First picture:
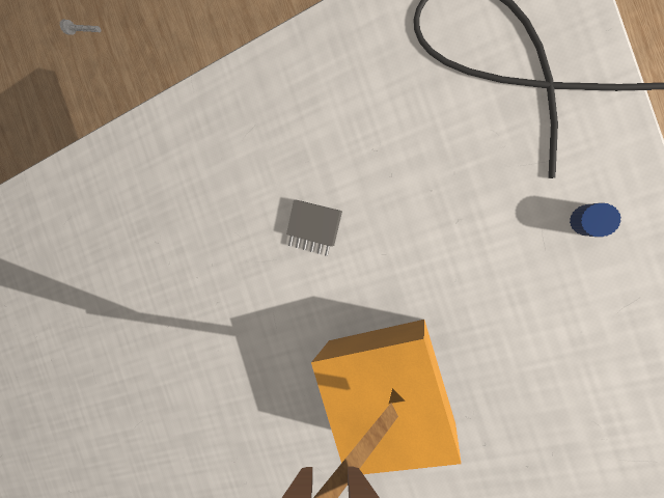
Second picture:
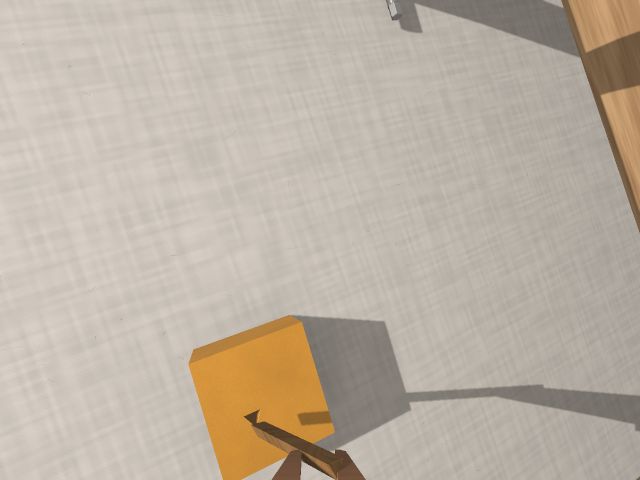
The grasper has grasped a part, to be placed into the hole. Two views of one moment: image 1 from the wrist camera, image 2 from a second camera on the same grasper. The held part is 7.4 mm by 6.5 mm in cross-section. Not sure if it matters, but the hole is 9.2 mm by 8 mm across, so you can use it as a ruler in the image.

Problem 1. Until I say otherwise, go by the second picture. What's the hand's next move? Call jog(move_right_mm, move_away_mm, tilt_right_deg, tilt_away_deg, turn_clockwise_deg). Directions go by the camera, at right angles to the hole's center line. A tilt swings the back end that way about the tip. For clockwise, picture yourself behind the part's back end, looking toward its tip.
jog(-0.7, -0.2, -21, 2, -17)
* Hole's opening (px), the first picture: (395, 397)
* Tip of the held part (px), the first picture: (391, 409)
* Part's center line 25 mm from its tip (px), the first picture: (366, 441)
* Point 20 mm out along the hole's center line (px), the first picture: (391, 418)
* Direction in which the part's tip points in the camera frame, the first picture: [0.57, -0.19, 0.80]
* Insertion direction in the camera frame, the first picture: [0.25, -0.09, 0.96]
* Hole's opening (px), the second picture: (253, 417)
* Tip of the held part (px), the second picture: (257, 427)
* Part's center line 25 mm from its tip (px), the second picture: (282, 440)
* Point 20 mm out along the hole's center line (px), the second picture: (257, 434)
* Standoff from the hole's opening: 12.6 mm
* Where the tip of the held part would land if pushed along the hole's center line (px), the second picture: (254, 417)
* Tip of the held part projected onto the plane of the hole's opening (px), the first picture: (393, 397)

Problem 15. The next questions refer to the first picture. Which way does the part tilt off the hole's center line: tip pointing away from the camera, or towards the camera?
Towards

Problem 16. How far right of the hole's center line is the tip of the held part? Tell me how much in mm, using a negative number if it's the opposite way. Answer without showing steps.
-0.7
